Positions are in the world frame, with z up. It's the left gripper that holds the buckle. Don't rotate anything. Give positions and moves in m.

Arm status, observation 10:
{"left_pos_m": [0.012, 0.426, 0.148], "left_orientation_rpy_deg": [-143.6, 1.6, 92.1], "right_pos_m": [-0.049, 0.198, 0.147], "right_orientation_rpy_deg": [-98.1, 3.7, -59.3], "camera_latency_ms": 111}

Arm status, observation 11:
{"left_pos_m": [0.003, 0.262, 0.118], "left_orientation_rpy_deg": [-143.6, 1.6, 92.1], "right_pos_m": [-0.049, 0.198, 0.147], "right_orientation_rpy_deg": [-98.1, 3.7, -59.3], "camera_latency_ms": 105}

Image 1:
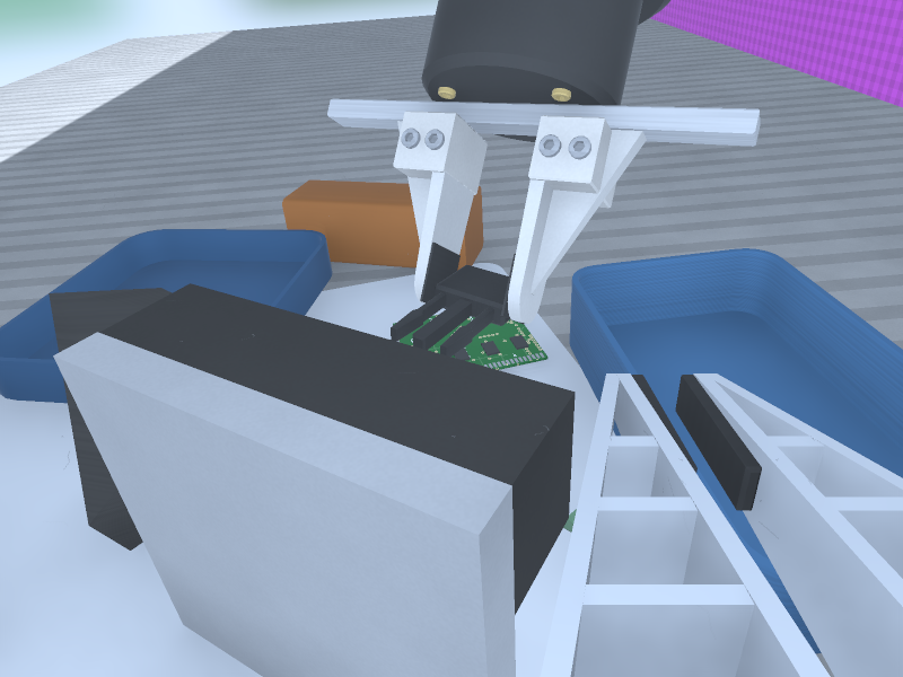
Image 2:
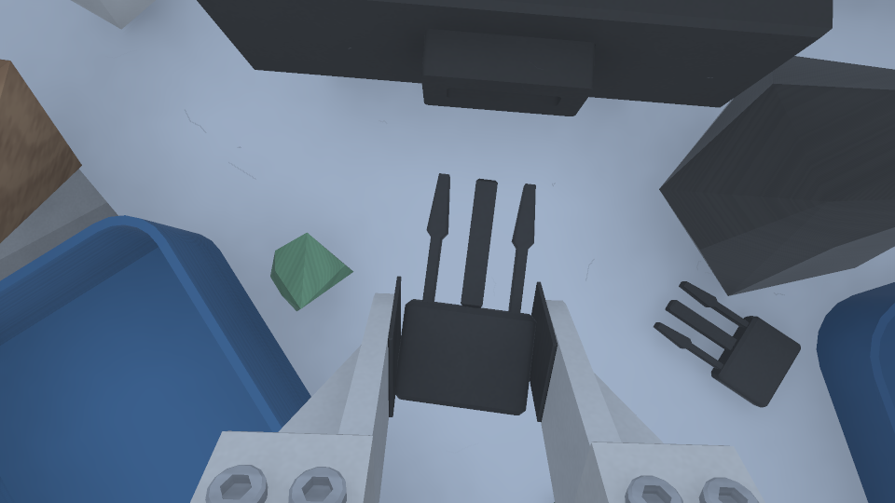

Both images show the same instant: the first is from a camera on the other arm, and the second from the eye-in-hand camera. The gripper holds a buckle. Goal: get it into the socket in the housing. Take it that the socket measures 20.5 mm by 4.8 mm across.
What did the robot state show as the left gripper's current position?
[0.003, 0.262, 0.118]
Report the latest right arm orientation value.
[-98.1, 3.7, -59.3]
